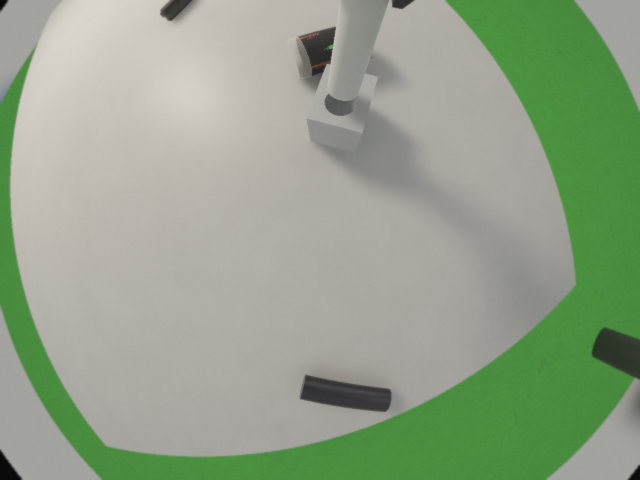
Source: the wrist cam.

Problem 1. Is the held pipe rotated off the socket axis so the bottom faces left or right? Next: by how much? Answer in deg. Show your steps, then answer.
Bottom at (343, 89)
50 mm back along its center line: (361, 10)
If it were straight, that would be at (351, 21)
The difference has a component of 9.0 px right
At about 2.75 px/mm, that's 9.0 / 2.75 = 3.3 mm
Its rear end leans asin(3.3 / 50) = 4° that way, so its bottom points left
So: 4° left

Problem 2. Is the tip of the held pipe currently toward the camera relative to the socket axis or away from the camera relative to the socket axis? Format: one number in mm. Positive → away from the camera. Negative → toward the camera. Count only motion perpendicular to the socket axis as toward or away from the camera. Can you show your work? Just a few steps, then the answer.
Bottom at (343, 89), socket at (340, 102)
Gap along the axis ≈ 9.3 mm
Pushed straight in, it lands at (342, 97)
Its miss has a component of 5.2 px away from the camera
Scale that way ≈ 1.47 px/mm
Offset = 5.2 / 1.47 = 3.5 mm
So: 3.5

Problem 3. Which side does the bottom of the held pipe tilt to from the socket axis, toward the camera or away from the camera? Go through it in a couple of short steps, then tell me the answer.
If it were straight, the held pipe would be seen about 33° from end-on
It's seen about 43° from end-on
Its rear end leans 43 - 33 = 10° away from the camera, so its bottom points toward the camera
So: Toward

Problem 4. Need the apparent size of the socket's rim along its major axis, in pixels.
31

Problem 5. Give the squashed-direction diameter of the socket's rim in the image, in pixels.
26

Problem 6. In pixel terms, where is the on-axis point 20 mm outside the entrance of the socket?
(342, 83)
